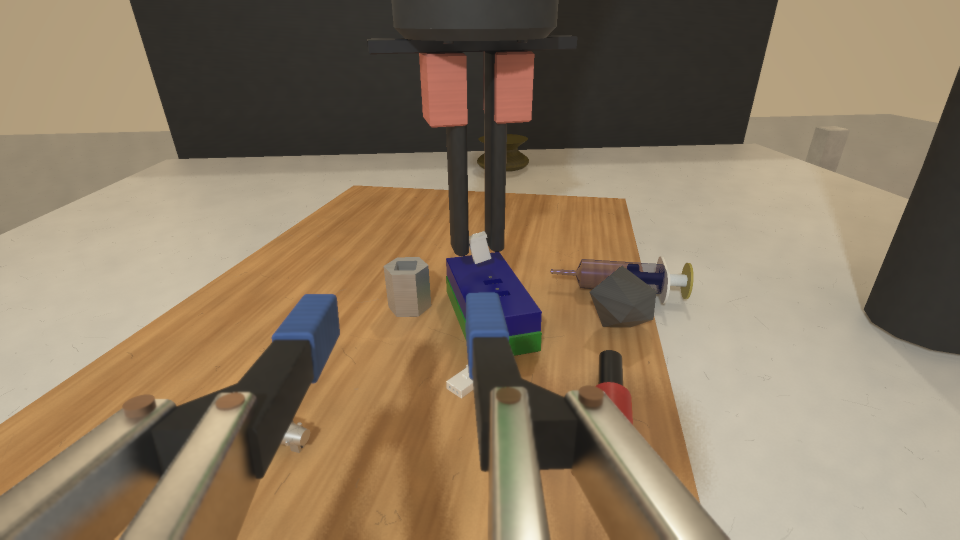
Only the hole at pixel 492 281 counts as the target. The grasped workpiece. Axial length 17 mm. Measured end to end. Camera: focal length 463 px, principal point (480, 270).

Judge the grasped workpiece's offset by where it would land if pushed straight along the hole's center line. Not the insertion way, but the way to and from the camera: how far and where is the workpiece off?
15 mm too far from the camera

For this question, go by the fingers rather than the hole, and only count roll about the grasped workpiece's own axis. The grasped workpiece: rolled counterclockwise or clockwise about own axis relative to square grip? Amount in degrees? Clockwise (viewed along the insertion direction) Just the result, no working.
0.0°

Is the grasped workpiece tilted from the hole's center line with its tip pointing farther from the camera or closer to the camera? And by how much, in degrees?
3.3° farther

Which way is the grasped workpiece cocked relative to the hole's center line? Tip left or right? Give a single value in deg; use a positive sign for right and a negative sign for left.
+13.0

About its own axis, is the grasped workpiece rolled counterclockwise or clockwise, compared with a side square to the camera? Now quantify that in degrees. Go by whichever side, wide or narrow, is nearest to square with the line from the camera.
7.4° counterclockwise
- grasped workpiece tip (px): (482, 260)
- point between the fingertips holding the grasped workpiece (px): (477, 247)
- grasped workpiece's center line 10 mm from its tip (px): (478, 245)
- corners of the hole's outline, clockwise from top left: (482, 280), (500, 278), (503, 282), (485, 285)
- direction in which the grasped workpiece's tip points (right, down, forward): [0.24, 0.84, 0.49]
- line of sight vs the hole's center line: 61.3°
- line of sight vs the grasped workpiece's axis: 61.6°
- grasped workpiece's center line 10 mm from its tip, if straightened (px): (482, 245)
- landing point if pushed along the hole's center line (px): (482, 269)
